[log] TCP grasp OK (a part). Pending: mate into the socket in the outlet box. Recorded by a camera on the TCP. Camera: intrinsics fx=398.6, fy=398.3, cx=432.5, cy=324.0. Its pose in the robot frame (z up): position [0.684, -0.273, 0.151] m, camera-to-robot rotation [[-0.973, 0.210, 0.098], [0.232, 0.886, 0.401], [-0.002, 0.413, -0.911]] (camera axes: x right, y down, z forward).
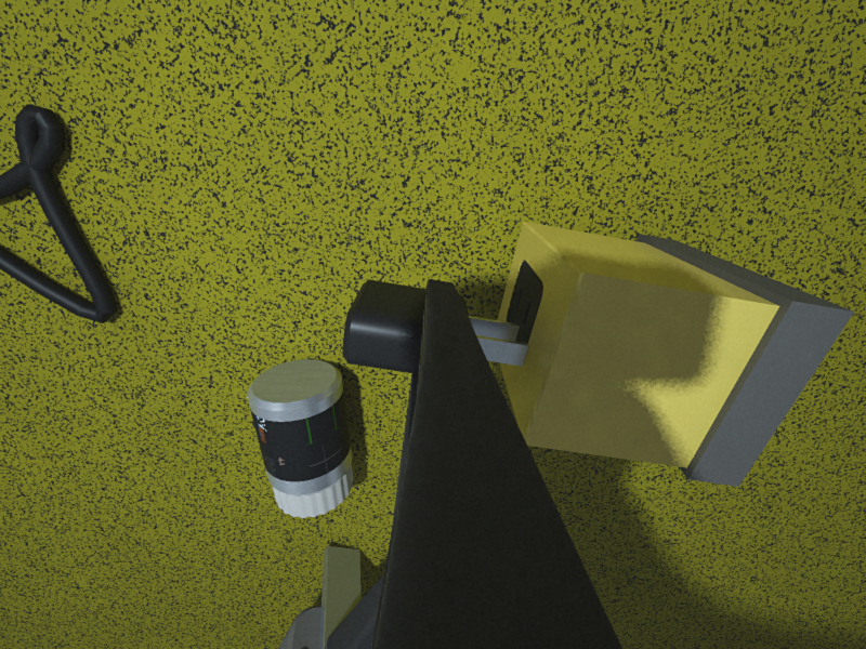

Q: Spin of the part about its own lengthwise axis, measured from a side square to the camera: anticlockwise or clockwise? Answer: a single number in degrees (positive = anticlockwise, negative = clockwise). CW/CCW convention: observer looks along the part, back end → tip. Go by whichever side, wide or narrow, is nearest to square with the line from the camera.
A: -25
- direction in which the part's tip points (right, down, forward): [0.99, 0.16, 0.07]

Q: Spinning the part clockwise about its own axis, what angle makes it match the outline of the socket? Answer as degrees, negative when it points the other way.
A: 0

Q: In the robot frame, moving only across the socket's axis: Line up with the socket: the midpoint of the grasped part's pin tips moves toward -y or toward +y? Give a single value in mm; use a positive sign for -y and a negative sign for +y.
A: 5.1
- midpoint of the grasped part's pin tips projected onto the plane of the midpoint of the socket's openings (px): (528, 345)

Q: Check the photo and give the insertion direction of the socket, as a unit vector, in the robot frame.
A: [-0.92, 0.39, 0.00]
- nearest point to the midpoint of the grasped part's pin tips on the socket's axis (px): (516, 305)

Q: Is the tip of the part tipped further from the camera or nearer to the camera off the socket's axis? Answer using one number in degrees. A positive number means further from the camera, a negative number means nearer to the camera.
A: 0
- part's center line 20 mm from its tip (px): (452, 333)
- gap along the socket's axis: 1.8 mm
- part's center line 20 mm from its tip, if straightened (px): (452, 333)

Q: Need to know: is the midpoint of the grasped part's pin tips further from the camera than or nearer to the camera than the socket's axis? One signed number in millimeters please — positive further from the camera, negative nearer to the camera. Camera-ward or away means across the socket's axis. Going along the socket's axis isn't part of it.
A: -12.6

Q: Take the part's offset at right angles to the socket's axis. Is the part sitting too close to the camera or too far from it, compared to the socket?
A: Too close
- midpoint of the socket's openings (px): (522, 306)

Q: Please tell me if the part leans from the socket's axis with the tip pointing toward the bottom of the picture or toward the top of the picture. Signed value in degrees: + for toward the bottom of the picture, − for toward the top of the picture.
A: 0
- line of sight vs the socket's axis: 74°
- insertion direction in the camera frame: [0.99, 0.16, 0.07]
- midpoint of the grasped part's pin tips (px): (521, 344)
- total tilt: 0°
